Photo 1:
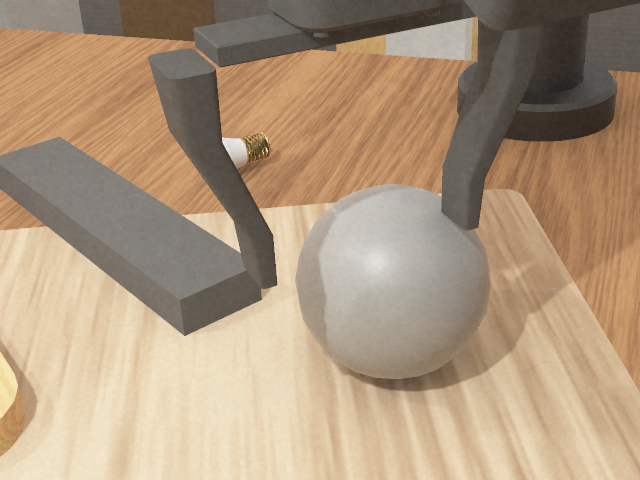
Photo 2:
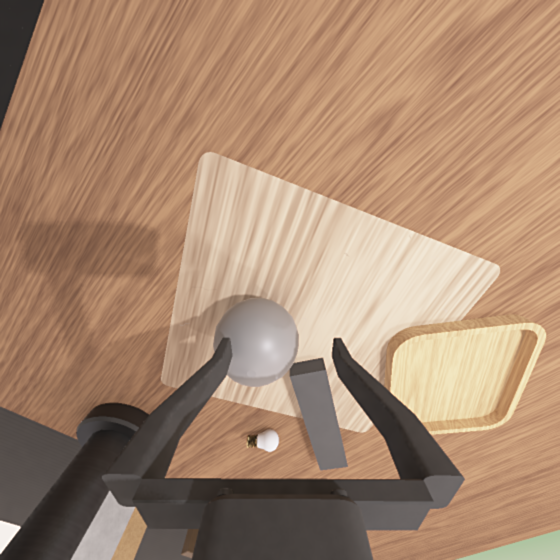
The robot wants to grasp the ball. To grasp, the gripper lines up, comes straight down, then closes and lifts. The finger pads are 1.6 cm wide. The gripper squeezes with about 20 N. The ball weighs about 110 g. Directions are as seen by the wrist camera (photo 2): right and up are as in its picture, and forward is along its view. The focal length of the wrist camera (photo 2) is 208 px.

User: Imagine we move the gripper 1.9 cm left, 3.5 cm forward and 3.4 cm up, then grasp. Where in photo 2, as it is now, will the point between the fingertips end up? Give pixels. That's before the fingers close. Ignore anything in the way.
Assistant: (258, 292)

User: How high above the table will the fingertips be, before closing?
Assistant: 1.9 cm

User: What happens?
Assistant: A finger catches its edge, and pushes it aside.

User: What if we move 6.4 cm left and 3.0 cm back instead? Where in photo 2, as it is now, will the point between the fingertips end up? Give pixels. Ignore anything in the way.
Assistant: (159, 366)

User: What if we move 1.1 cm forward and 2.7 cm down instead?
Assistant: (281, 380)

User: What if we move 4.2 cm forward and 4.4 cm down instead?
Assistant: (281, 381)

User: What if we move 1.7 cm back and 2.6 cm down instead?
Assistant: (282, 401)
